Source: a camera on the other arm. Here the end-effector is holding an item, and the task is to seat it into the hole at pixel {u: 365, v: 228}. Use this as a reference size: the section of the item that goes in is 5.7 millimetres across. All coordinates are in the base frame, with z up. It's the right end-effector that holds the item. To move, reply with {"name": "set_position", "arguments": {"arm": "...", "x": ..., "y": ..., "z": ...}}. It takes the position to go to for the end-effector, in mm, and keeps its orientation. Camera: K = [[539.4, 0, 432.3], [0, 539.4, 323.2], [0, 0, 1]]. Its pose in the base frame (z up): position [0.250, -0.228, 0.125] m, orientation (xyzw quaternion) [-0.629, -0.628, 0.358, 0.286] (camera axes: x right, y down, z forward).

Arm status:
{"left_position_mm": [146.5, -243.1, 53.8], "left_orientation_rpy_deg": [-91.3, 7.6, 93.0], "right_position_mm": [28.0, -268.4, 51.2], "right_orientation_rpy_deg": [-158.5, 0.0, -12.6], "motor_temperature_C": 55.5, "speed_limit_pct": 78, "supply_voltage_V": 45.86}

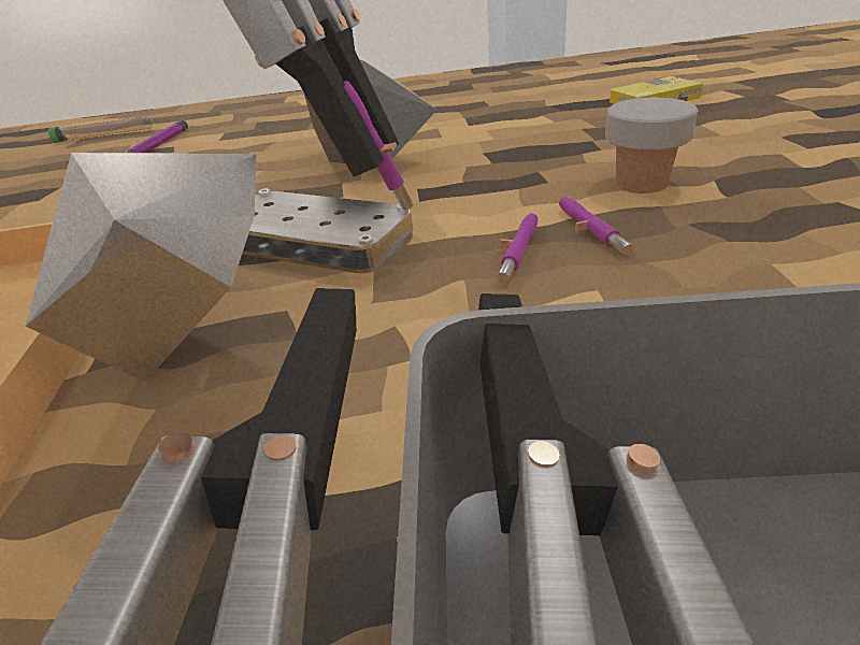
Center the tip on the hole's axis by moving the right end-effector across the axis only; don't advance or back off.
{"name": "set_position", "arguments": {"arm": "right", "x": 22.6, "y": -291.0, "z": 51.2}}
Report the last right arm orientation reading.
[-158.5, 0.0, -12.6]
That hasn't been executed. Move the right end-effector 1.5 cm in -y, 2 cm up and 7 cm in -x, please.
{"name": "set_position", "arguments": {"arm": "right", "x": -42.0, "y": -283.4, "z": 71.2}}
